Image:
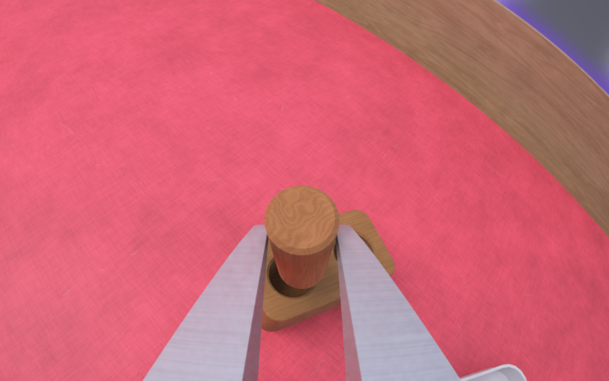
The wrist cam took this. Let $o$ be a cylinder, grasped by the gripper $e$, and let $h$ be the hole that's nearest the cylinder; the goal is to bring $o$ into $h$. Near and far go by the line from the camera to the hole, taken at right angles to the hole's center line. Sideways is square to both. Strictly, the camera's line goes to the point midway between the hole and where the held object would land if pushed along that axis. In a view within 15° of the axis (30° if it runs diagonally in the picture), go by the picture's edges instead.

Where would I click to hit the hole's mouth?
x=292, y=274
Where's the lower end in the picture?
x=302, y=265
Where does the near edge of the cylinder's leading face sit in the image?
x=291, y=283
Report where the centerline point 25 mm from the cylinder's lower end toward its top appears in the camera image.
x=302, y=254
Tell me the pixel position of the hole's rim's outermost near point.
x=281, y=293
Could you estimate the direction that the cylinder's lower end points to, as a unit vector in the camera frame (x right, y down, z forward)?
[0.00, 0.43, 0.90]
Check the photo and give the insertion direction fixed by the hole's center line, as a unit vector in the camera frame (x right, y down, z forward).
[-0.22, 0.55, 0.81]
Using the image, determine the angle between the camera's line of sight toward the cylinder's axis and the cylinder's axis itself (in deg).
14
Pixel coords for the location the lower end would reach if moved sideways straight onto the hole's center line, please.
x=296, y=268
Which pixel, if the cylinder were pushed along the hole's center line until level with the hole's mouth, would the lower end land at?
x=298, y=271
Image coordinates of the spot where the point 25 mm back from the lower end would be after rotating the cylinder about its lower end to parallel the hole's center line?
x=312, y=248
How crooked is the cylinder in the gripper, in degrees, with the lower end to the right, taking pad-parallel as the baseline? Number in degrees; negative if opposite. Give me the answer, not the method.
0
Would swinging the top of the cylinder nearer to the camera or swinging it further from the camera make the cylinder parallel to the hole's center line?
further
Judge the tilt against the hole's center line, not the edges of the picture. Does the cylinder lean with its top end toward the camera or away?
toward
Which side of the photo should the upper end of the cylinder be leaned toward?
The right.
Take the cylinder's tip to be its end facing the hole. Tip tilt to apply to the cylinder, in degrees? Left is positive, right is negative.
+7°
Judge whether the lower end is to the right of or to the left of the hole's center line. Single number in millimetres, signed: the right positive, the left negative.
2.2
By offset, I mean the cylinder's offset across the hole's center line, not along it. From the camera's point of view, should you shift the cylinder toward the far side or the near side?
The near side
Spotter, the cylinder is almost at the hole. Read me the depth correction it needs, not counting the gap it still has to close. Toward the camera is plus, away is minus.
+3.6 mm
